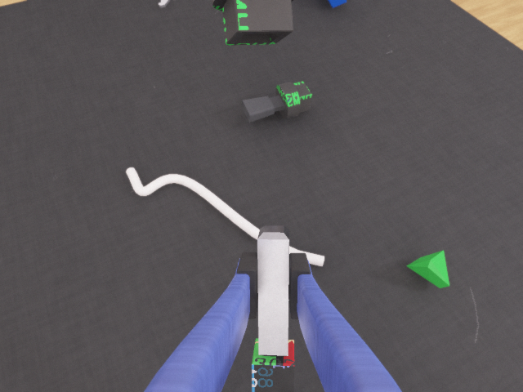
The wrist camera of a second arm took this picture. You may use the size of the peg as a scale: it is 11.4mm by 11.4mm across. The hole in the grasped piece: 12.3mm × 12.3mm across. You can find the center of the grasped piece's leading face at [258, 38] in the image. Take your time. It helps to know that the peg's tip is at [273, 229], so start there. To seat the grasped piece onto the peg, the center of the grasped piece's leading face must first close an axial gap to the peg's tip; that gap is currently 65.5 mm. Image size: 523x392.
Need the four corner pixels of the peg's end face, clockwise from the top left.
[264, 225], [284, 225], [283, 232], [263, 232]
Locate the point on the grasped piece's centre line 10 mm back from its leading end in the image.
[255, 4]
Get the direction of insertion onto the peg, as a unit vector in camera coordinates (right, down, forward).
[0.01, 0.97, 0.25]
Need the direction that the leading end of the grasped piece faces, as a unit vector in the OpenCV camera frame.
[0.08, 0.98, 0.17]
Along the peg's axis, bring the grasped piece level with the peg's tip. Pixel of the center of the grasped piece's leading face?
[260, 233]
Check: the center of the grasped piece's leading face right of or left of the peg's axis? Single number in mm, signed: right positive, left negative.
-5.0
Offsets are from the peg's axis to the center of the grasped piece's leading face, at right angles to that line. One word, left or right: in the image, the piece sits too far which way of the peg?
left
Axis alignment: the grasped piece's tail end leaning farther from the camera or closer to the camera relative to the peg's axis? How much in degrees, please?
5° farther
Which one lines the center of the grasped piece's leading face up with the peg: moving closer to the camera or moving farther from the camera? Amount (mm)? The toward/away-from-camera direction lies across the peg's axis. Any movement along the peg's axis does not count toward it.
5.3 mm farther
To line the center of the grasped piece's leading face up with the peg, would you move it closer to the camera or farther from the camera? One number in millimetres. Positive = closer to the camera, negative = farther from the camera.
-5.3
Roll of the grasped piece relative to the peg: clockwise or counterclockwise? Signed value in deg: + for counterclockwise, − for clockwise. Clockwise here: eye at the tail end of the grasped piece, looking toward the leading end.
22
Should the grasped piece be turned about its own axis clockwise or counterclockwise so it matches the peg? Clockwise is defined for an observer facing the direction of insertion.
clockwise
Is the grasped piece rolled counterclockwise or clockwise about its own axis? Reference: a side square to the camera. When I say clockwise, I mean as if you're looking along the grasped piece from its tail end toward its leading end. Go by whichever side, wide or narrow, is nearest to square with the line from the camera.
counterclockwise
